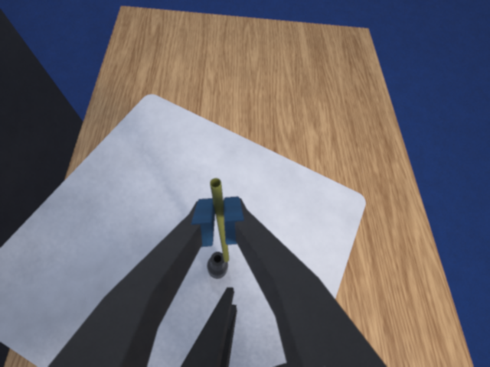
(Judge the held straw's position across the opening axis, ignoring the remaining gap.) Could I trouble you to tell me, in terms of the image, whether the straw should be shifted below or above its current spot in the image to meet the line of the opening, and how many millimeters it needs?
Above, 1.9 mm
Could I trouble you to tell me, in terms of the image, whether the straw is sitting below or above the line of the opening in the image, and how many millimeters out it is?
Below, 1.9 mm
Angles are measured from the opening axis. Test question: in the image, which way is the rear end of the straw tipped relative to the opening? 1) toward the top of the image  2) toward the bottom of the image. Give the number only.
1
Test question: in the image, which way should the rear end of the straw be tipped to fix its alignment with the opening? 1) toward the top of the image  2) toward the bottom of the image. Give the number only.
2
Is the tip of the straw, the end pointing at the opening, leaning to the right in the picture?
Yes
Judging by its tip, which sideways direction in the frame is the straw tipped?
Right
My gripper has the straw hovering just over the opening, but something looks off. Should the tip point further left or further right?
Further left.
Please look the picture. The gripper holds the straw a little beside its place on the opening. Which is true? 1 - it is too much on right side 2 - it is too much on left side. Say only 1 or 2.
1
